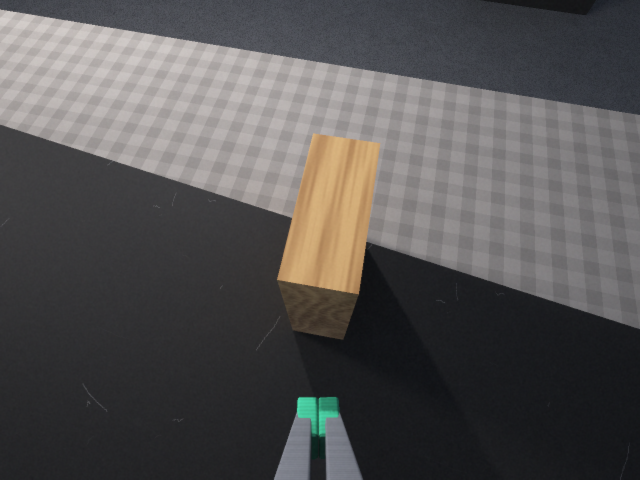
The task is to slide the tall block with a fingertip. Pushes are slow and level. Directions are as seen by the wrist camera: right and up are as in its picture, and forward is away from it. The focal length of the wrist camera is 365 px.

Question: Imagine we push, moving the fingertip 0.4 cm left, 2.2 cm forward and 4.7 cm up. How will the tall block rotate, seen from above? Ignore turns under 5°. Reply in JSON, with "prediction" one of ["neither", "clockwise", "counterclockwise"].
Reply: {"prediction": "clockwise"}
